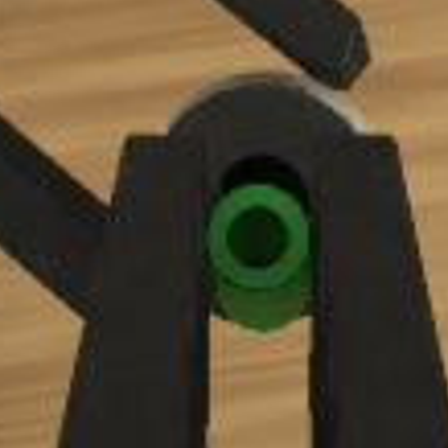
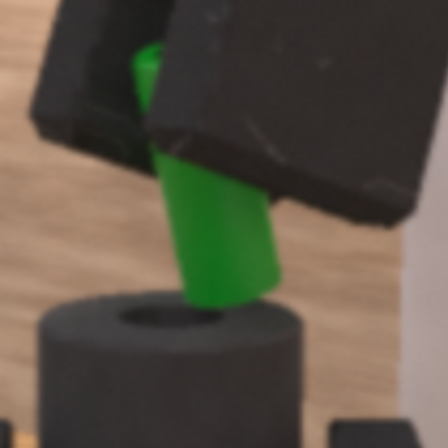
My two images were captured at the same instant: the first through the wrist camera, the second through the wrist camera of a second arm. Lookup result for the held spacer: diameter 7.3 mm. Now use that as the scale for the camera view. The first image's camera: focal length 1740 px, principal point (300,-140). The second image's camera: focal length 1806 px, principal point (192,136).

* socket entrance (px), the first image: (261,203)
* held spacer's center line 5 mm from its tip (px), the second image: (220,222)
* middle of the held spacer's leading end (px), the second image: (233,286)
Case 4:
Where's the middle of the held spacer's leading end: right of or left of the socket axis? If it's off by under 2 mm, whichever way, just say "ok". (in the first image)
ok
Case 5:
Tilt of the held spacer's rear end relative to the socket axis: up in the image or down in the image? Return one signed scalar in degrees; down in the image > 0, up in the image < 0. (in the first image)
-15
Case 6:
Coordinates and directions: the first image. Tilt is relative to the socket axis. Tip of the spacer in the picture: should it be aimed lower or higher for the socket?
higher
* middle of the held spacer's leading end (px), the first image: (263,284)
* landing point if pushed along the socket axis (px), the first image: (263,282)
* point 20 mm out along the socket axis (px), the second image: (169,30)
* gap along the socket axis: 1.3 mm
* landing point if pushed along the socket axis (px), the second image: (233,304)
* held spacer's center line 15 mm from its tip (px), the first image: (259,245)
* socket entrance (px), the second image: (170,316)
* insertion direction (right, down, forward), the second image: [0.00, 0.99, 0.11]
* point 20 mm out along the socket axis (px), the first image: (253,216)
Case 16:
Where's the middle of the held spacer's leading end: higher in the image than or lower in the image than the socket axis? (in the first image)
lower
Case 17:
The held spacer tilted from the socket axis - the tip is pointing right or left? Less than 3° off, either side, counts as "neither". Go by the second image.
right
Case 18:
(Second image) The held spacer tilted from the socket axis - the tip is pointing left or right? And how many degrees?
right, 11°
